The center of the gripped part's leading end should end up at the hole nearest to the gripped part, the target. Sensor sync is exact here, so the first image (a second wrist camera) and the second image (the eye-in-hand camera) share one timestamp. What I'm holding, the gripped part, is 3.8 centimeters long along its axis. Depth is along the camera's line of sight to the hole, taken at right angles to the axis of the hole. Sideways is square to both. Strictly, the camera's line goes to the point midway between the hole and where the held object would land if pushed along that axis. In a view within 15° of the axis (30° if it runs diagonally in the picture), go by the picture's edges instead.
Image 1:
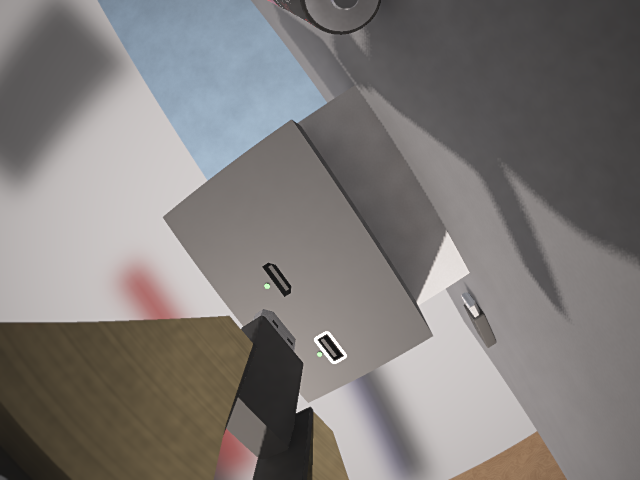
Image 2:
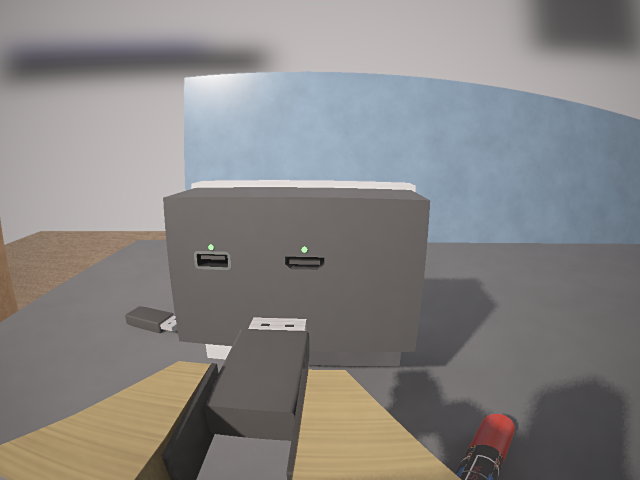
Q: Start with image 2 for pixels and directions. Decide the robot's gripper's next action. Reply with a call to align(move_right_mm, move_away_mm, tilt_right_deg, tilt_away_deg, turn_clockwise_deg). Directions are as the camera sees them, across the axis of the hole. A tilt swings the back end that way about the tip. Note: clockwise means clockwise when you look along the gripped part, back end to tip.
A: align(1.7, -5.6, 0, 0, 1)
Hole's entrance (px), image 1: (278, 278)
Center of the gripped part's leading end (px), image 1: (278, 329)
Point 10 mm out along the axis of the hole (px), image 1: (274, 288)
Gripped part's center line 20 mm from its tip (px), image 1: (264, 371)
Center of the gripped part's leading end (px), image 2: (280, 325)
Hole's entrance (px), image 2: (304, 263)
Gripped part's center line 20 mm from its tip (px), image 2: (267, 367)
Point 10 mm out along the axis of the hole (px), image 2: (302, 272)
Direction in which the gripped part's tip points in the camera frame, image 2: [0.04, -0.24, 0.97]
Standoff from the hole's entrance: 39 mm
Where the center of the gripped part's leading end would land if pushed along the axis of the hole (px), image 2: (295, 275)
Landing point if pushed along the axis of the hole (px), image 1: (294, 278)
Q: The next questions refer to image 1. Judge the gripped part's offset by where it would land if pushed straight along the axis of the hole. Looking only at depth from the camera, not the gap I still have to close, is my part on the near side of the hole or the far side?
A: It's on the near side.
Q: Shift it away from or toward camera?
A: Away
